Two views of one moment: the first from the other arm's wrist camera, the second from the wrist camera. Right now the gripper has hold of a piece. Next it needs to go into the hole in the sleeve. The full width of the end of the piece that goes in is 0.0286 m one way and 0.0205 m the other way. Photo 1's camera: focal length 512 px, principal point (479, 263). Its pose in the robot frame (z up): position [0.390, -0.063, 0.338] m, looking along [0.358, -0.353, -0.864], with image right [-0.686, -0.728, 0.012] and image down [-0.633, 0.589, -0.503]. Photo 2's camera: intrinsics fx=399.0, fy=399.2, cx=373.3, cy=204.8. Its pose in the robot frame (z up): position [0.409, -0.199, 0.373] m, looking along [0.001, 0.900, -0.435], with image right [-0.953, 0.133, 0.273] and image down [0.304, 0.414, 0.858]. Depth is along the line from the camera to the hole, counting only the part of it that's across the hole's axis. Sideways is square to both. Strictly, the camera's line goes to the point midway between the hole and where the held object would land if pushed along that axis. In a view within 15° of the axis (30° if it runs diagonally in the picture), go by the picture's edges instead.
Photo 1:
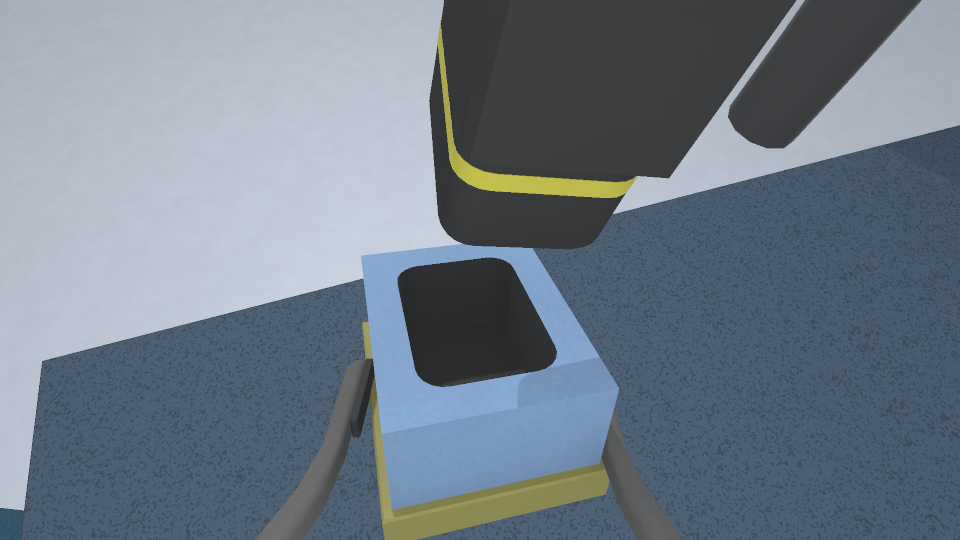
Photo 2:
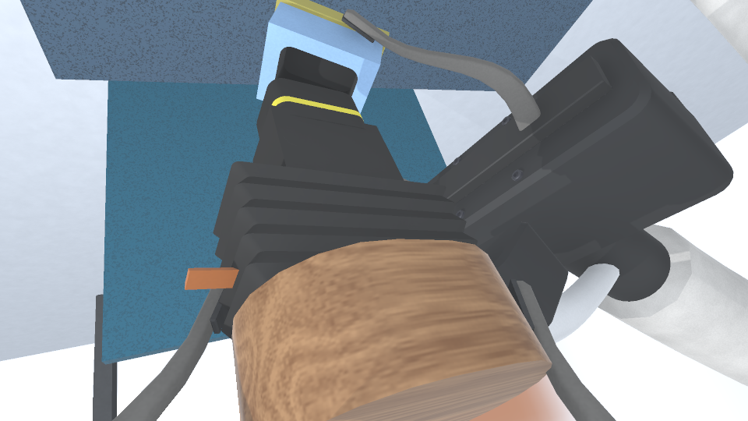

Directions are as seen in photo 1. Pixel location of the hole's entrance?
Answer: (470, 311)
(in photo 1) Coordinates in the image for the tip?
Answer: (507, 166)
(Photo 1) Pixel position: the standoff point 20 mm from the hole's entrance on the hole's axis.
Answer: (472, 200)
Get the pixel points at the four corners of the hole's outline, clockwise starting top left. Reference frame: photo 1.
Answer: (394, 268), (506, 255), (565, 366), (419, 391)
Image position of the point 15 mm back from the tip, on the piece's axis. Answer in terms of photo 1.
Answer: (539, 70)
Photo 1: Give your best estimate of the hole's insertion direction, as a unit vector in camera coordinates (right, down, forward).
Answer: [-0.03, 0.82, 0.57]
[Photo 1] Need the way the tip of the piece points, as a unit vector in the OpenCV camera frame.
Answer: [-0.20, 0.56, 0.80]
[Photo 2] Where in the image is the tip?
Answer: (305, 111)
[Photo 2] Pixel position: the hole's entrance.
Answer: (315, 82)
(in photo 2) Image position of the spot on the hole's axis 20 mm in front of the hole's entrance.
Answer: (304, 113)
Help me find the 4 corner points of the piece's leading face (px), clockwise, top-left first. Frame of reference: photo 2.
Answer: (271, 75), (353, 94), (332, 140), (255, 127)
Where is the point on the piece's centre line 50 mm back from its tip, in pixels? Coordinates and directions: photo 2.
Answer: (345, 230)
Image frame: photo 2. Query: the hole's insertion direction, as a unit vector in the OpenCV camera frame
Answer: [0.08, -0.74, 0.67]
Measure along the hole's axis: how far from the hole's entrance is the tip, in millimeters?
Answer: 25 mm
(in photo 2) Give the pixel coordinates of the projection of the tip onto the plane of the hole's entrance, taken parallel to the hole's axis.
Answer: (318, 71)
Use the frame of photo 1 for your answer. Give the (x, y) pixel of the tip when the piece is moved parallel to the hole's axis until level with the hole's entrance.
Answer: (498, 307)
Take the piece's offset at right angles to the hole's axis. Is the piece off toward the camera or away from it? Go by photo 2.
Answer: toward
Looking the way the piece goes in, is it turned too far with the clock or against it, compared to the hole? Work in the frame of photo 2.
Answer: With it
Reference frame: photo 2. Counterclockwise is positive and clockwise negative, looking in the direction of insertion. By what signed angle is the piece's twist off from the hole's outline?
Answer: -6°
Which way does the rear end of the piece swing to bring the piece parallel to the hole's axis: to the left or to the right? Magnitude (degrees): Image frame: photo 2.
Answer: left, 22 degrees
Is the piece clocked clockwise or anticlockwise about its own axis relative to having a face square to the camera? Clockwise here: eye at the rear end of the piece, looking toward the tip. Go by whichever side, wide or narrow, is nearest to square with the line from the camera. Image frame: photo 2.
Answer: clockwise
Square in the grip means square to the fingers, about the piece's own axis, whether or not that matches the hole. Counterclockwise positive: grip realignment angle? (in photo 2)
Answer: +25°
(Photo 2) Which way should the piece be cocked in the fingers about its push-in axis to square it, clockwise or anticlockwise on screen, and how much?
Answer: anticlockwise, 25°
